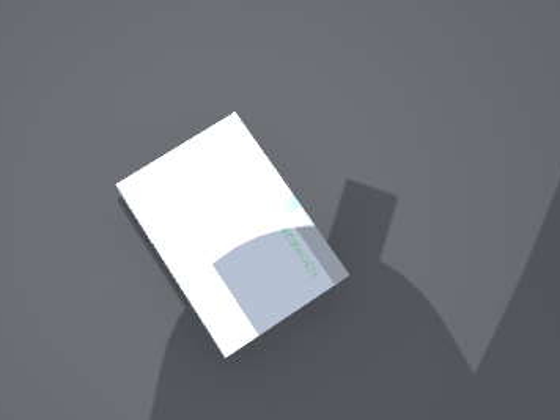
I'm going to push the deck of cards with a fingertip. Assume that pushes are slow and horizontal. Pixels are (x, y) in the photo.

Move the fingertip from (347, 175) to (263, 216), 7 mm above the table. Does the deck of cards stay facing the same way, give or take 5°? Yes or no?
Yes
